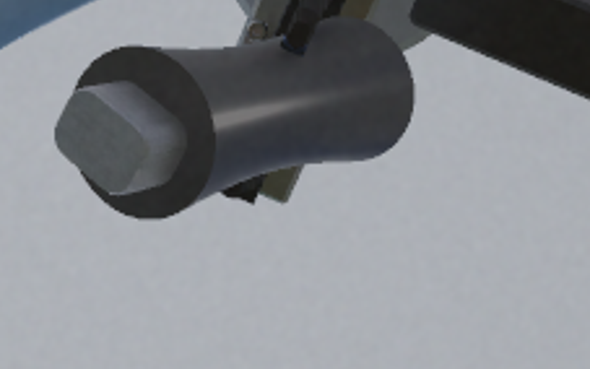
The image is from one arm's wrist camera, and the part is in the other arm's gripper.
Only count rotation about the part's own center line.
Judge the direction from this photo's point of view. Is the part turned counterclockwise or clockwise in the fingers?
clockwise
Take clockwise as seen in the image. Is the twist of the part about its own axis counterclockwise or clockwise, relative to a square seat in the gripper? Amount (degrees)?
6° clockwise
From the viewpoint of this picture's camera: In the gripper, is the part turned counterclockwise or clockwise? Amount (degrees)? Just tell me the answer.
6° clockwise
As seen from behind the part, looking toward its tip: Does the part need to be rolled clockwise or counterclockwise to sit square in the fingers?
clockwise
